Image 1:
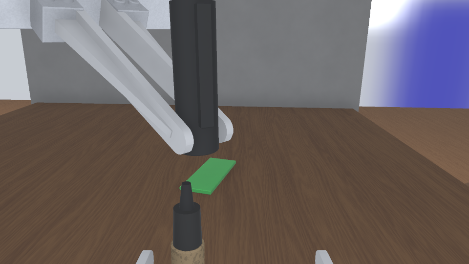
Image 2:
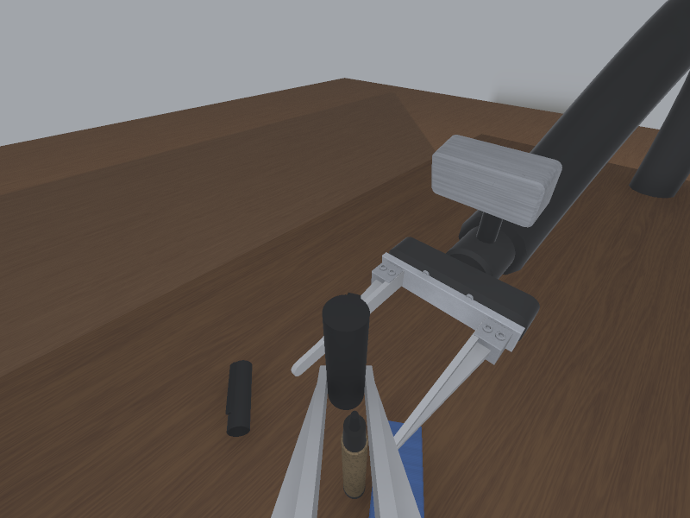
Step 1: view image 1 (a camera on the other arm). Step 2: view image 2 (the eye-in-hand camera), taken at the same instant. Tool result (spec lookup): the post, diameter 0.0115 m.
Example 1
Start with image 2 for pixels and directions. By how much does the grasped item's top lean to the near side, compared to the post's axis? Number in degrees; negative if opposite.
1
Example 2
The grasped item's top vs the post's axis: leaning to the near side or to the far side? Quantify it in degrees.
Near side, 1 degree
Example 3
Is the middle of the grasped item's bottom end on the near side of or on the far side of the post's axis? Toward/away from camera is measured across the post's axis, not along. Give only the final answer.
Far side
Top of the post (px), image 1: (186, 183)
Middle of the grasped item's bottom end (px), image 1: (198, 149)
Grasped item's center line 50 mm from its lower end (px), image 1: (192, 3)
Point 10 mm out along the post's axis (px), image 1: (185, 158)
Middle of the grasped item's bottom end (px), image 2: (346, 392)
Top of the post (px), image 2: (354, 414)
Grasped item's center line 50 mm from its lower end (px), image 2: (346, 313)
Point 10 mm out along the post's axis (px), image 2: (354, 403)
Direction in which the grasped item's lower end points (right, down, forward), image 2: [0.00, 0.77, 0.64]
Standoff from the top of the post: 13 mm
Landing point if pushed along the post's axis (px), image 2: (346, 407)
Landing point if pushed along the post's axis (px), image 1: (198, 182)
